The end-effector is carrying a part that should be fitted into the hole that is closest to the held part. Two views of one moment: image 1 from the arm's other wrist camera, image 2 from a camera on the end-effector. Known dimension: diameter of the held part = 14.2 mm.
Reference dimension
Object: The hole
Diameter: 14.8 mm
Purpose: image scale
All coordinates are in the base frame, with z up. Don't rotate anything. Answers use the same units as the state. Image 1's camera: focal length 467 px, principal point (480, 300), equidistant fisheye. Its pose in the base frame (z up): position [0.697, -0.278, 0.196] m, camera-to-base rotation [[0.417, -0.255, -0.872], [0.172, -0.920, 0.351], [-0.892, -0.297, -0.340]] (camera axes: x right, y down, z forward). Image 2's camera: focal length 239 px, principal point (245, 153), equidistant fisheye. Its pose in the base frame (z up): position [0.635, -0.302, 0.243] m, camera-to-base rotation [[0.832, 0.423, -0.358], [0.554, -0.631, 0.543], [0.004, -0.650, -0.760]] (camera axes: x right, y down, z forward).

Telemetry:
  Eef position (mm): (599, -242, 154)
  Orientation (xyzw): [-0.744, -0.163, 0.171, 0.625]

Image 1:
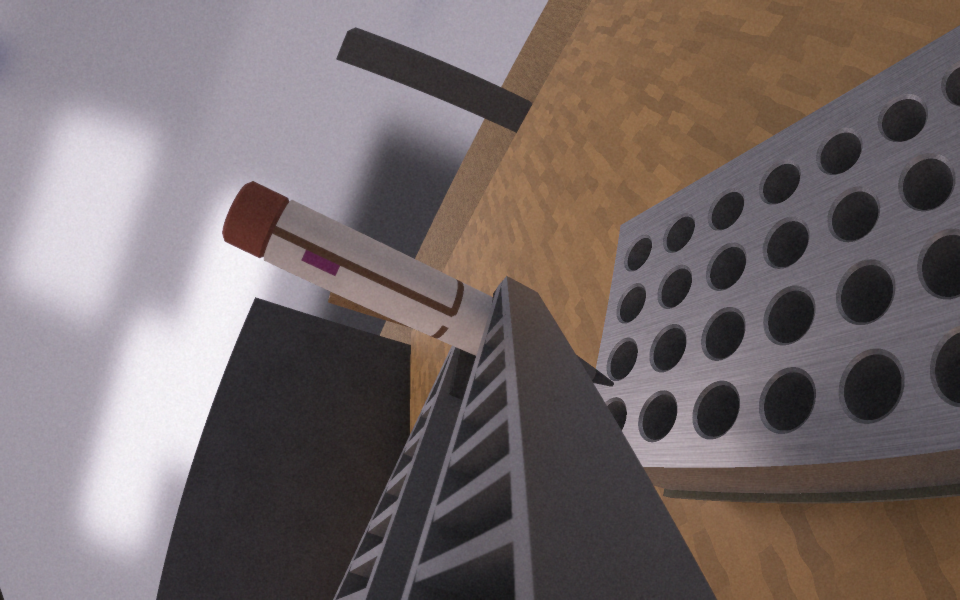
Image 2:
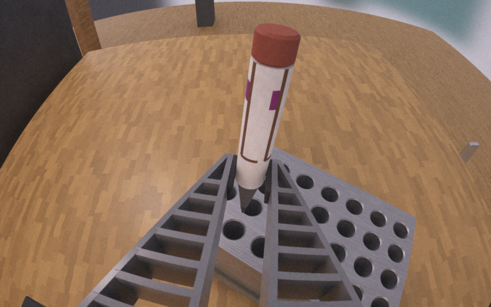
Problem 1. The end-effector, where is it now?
(599, -242, 154)
